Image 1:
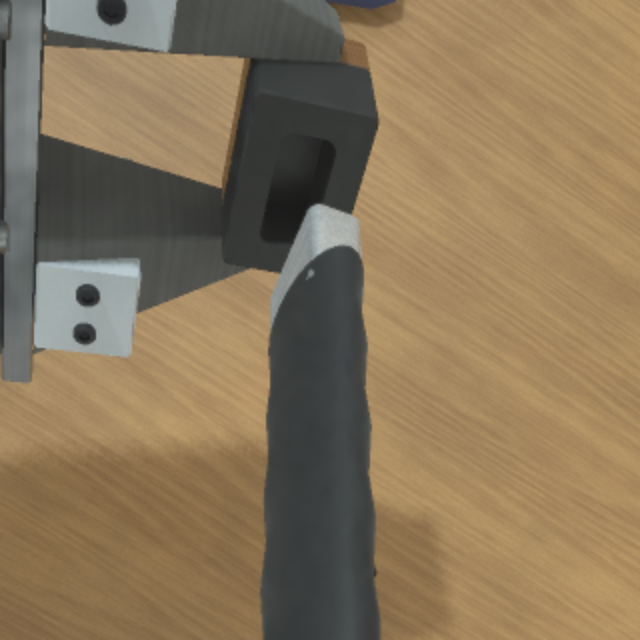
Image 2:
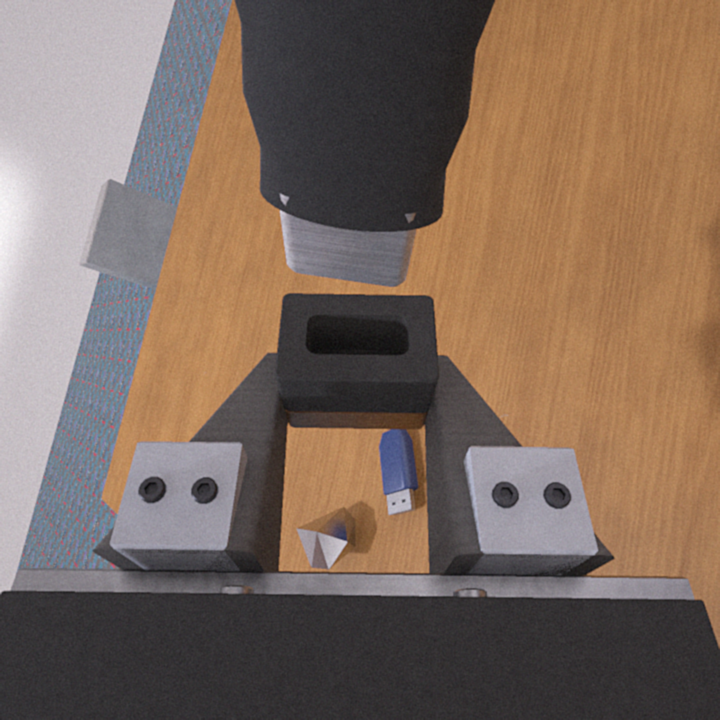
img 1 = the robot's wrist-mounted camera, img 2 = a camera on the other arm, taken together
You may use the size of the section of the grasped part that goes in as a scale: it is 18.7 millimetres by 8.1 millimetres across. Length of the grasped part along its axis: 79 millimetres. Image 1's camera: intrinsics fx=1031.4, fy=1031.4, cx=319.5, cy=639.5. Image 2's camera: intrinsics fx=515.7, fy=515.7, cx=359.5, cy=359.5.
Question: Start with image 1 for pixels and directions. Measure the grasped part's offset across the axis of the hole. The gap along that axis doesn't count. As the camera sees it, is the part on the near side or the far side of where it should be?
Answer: the near side
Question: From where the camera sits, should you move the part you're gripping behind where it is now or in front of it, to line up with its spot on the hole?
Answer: Behind
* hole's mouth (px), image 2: (357, 334)
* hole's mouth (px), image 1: (296, 194)
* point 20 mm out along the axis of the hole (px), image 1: (303, 269)
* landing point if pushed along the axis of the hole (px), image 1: (307, 187)
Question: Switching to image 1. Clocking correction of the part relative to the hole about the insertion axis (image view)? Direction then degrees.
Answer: CCW 8 deg
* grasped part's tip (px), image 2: (348, 260)
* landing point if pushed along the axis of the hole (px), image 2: (349, 328)
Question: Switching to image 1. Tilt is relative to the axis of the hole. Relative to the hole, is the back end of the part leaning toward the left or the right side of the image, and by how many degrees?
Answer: Toward the left side, 3 degrees
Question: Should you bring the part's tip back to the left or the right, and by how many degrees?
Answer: The left, 3°
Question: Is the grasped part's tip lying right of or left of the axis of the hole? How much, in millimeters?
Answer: 1.8 mm right
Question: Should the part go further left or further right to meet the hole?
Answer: left
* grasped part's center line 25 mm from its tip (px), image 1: (314, 374)
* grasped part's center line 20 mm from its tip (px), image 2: (352, 159)
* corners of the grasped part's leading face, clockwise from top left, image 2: (298, 233), (406, 249), (401, 288), (288, 271)
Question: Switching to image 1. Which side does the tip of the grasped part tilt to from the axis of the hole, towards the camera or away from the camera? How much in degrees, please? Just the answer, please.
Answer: 1 deg towards
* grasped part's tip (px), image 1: (314, 260)
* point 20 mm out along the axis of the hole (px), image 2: (358, 265)
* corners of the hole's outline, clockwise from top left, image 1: (282, 130), (339, 142), (309, 252), (257, 242)
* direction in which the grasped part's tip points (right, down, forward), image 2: [-0.05, 0.45, 0.89]
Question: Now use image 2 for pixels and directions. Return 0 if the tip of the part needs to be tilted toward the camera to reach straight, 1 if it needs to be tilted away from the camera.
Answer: 0
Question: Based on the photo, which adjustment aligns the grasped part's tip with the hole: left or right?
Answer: right
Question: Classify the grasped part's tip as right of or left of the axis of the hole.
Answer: left
